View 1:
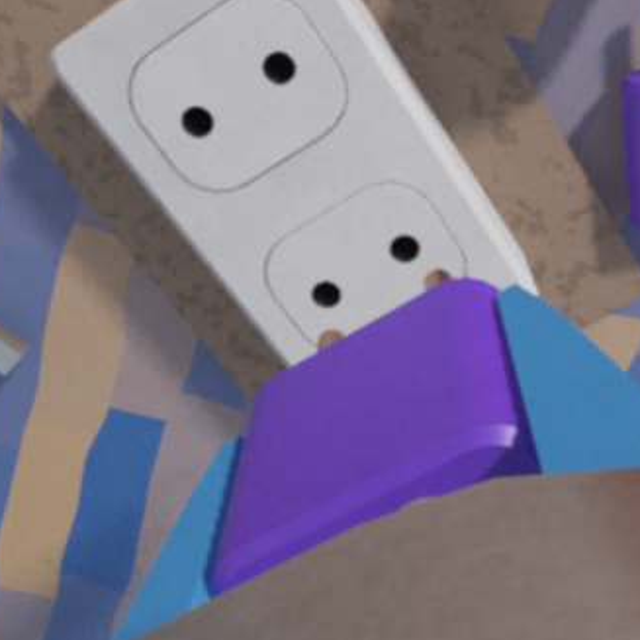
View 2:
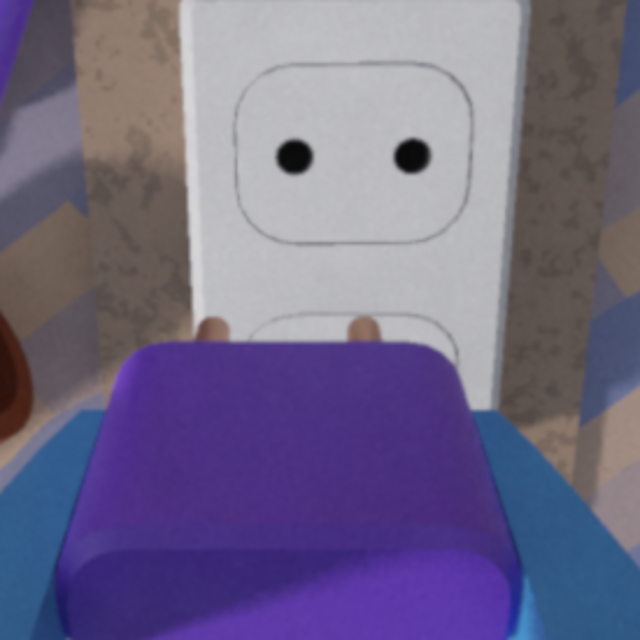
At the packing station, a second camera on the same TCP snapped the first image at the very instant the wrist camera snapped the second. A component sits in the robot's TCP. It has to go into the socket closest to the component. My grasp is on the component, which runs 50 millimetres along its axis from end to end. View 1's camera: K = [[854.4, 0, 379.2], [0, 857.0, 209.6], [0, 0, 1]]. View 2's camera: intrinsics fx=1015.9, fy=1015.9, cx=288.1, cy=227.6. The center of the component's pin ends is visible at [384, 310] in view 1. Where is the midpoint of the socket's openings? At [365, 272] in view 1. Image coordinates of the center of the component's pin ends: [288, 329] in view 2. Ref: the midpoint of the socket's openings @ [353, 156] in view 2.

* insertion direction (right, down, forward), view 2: [0.00, -0.37, 0.93]
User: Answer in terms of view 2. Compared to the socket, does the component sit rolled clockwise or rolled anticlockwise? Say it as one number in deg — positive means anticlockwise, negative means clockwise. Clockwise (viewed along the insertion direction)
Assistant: 0
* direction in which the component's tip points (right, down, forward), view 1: [0.00, -0.37, 0.93]
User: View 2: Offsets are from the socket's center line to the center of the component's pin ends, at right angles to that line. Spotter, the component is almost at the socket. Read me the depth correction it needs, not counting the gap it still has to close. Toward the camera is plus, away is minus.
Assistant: +8.6 mm
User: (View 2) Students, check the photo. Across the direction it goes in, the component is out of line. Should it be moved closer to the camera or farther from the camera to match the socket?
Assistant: Closer
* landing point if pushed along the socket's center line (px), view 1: [383, 209]
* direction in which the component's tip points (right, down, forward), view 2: [0.00, -0.37, 0.93]
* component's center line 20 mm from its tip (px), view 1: [385, 384]
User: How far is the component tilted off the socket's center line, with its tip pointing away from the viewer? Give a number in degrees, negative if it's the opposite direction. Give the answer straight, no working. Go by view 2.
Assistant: 0
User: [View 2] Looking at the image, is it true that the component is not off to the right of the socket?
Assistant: Yes
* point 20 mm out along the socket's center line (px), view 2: [361, 199]
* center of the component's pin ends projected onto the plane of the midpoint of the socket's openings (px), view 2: [288, 212]
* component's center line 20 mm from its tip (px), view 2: [288, 415]
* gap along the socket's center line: 41.6 mm
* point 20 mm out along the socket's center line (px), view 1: [363, 320]
